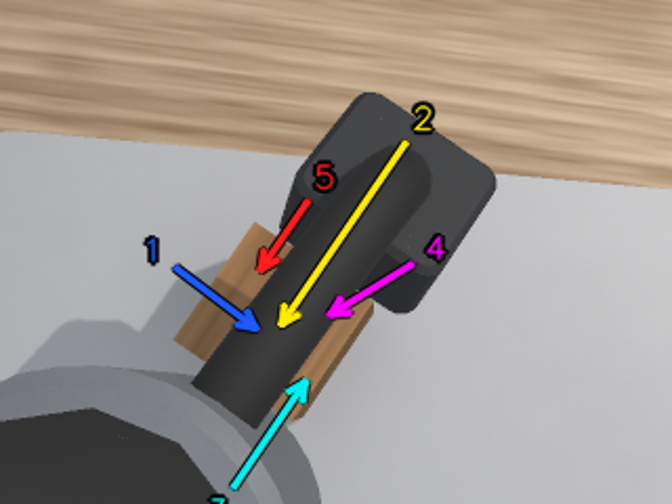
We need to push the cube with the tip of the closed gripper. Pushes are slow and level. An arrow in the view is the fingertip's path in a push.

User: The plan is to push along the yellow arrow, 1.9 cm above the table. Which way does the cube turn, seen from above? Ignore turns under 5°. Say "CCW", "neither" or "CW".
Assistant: neither
